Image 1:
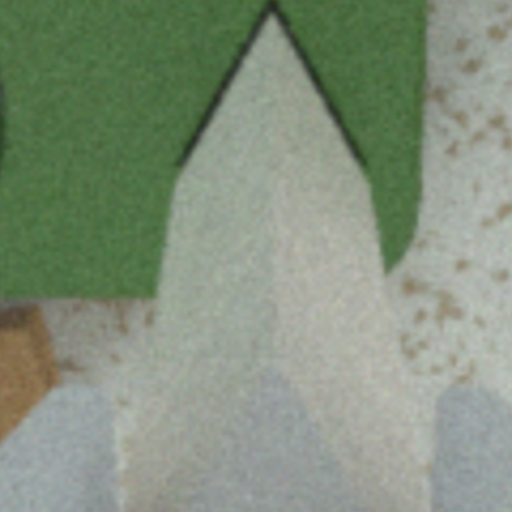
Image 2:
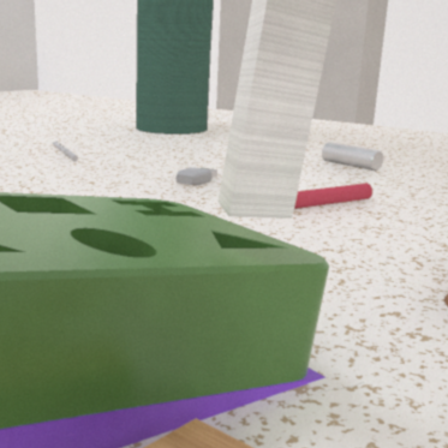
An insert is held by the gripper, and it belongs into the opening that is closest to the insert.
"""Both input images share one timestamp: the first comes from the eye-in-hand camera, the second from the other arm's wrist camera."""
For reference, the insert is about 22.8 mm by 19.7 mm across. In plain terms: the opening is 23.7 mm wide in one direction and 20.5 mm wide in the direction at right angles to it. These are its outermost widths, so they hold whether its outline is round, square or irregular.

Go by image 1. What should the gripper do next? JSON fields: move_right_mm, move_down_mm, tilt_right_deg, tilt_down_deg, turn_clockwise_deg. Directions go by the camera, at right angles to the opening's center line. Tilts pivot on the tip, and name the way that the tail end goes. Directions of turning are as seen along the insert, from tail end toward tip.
{"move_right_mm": 0.0, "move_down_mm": -0.2, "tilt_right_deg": 0, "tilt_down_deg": -1, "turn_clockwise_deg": 0}
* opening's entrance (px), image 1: (272, 110)
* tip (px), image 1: (271, 129)
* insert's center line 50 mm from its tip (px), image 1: (272, 263)
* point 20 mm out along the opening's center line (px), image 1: (271, 151)
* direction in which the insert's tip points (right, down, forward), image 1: [0.00, -0.46, 0.89]
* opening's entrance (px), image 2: (240, 241)
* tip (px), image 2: (246, 212)
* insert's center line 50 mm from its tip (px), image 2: (280, 22)
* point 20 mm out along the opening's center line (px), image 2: (252, 170)
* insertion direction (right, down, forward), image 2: [-0.14, 0.95, 0.27]
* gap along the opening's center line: 8.5 mm
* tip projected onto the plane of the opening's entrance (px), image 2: (240, 241)
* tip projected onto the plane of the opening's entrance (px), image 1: (272, 112)
